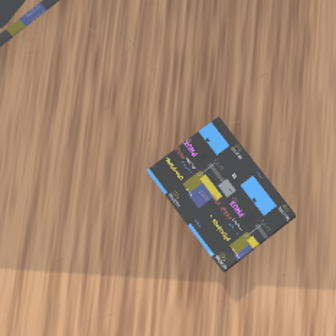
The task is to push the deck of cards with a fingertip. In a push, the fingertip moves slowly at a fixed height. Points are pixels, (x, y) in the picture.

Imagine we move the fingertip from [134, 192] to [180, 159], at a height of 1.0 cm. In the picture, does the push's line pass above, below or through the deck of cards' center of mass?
Above it

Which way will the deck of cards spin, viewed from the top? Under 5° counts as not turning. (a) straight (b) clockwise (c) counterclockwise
b
